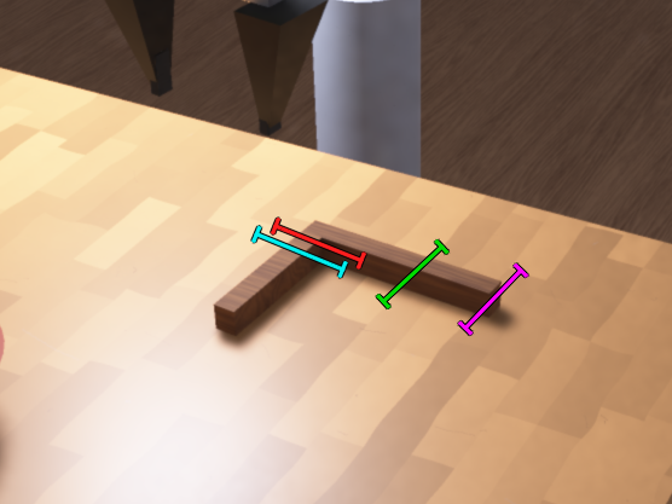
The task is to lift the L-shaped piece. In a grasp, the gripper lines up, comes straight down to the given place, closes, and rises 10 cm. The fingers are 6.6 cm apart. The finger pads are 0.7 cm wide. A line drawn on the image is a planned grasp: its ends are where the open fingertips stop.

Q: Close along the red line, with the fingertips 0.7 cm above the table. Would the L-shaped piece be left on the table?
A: Yes
